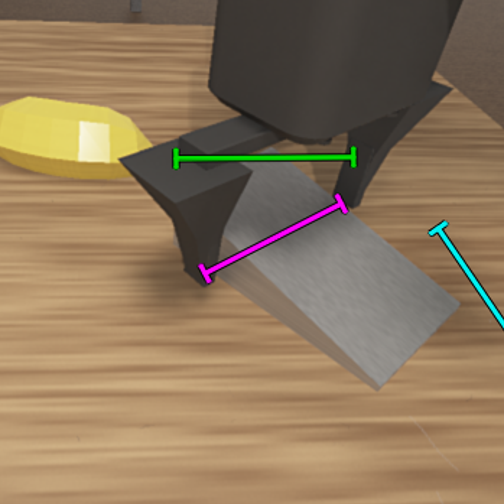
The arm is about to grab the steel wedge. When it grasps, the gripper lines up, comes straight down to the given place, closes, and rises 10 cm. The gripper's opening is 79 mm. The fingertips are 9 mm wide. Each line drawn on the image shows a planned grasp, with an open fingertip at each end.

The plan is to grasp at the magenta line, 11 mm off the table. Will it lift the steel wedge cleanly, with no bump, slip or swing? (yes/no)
yes
